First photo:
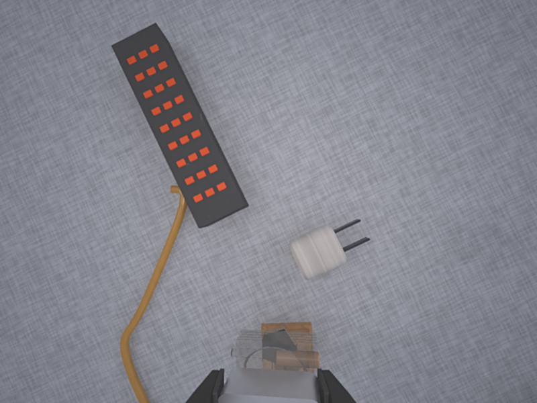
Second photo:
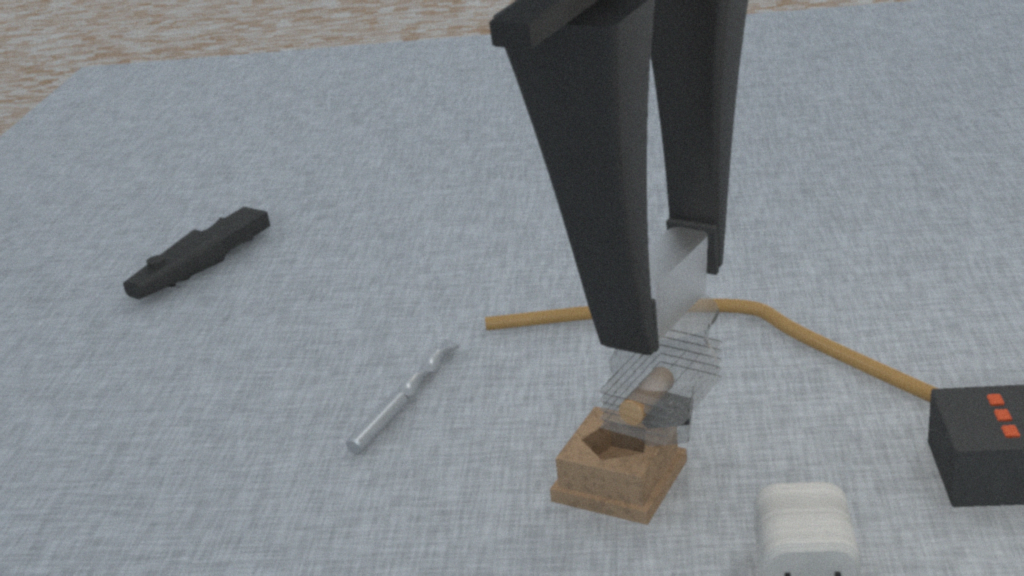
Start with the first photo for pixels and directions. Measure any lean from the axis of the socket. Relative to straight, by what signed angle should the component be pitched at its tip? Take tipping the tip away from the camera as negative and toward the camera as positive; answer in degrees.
+1.8°

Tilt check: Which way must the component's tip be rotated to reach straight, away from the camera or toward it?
The tip must be rotated 1.8° toward the camera.

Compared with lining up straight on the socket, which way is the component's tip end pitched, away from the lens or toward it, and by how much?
Away from the lens, 1.8°

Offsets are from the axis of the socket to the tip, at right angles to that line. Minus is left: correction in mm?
5 mm

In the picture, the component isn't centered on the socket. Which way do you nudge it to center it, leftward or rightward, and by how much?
Rightward, 5 mm

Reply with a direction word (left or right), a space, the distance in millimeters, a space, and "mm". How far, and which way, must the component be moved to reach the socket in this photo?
right 5 mm

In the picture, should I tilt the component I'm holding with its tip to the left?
Yes

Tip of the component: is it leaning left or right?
Right.

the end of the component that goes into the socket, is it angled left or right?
right

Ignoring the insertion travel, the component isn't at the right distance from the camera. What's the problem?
It's too close to the camera.

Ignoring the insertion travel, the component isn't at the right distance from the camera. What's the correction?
Move it farther from the camera.

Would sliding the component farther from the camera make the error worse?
No

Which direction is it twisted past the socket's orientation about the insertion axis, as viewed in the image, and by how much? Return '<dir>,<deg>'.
clockwise,2.8

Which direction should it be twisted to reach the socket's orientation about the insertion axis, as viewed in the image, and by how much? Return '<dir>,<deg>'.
counterclockwise,2.8
